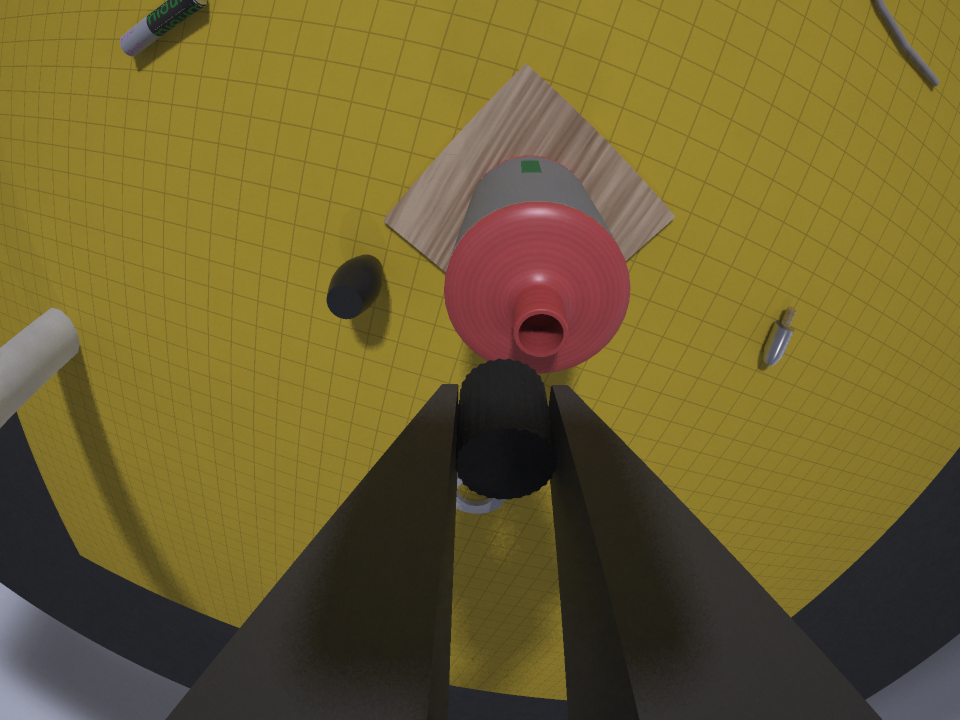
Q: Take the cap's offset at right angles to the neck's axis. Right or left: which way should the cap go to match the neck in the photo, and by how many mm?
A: Right, 9.5 mm

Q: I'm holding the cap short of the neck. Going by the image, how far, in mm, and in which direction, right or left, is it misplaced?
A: 9.5 mm, left

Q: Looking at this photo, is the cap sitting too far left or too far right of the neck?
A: It's sitting too far left.

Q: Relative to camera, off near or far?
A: Far

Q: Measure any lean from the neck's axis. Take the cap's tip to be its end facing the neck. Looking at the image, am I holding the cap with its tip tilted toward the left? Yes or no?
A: Yes
